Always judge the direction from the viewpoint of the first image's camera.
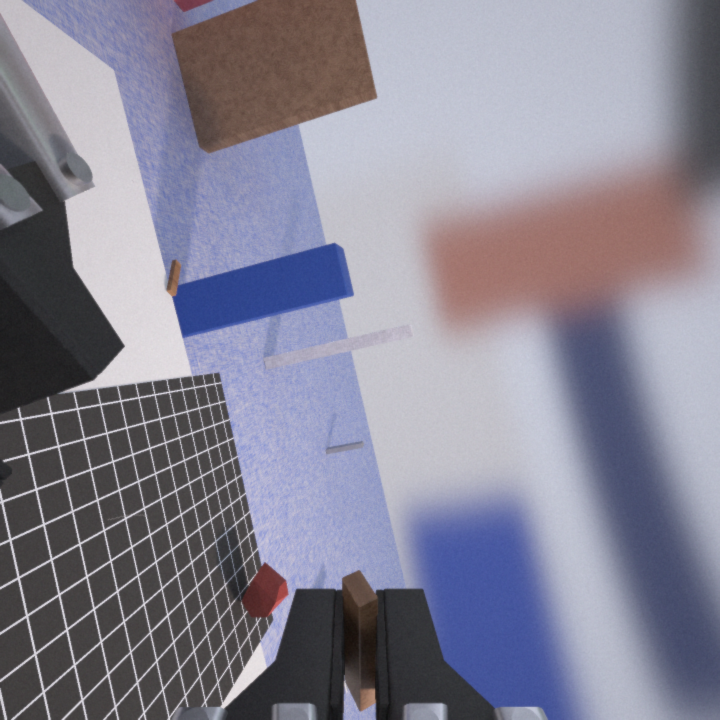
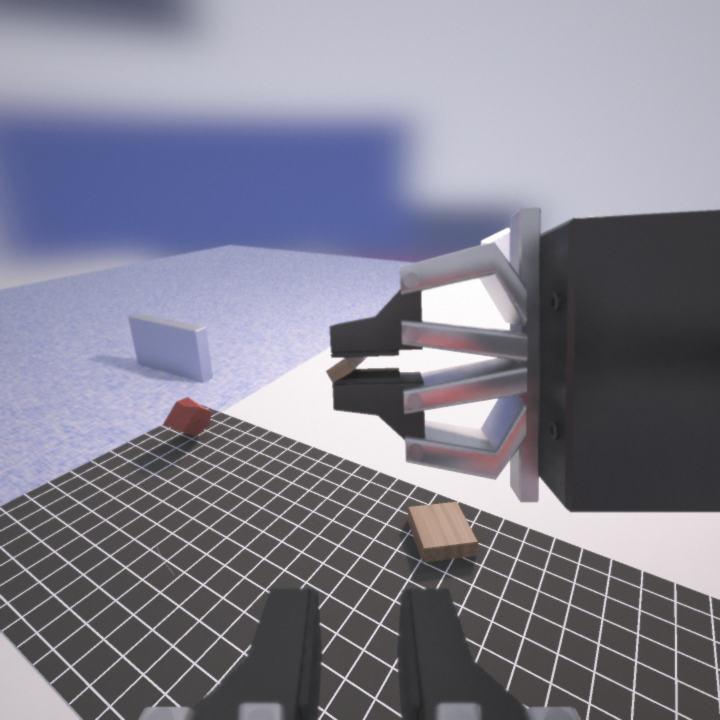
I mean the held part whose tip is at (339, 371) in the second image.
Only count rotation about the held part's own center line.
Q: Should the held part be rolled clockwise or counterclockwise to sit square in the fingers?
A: clockwise
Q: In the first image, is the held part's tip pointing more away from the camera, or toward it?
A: toward
